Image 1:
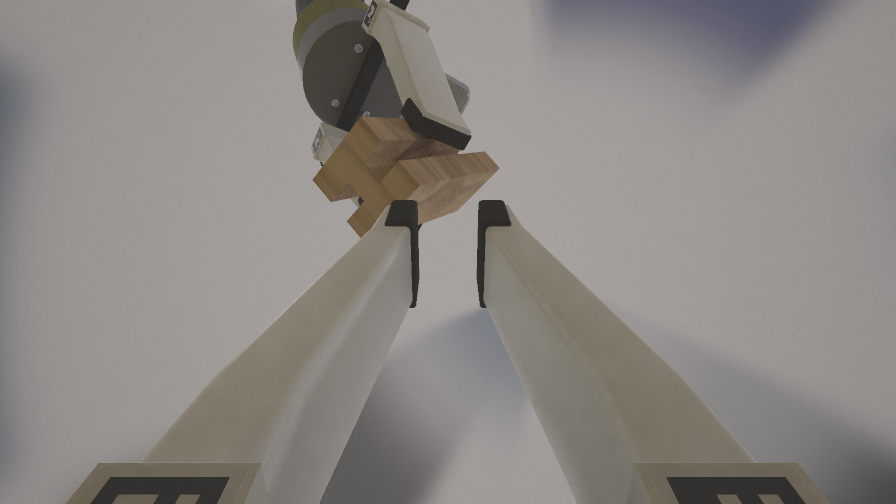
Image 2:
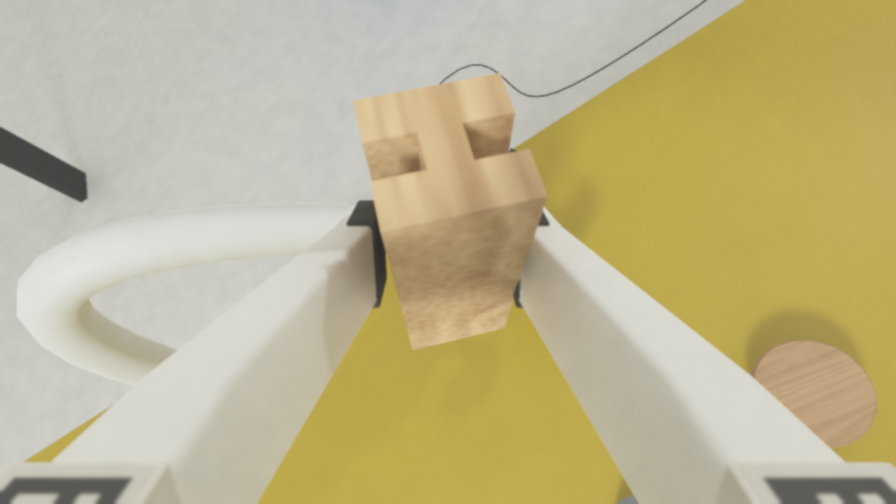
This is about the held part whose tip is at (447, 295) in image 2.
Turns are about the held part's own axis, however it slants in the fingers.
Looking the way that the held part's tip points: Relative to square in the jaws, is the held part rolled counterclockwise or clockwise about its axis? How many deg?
counterclockwise, 14°
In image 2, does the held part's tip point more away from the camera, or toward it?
away
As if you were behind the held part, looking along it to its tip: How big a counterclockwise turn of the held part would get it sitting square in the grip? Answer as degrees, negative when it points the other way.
-14
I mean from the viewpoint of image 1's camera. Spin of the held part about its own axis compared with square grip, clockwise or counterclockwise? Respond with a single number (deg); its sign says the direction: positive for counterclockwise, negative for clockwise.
-14
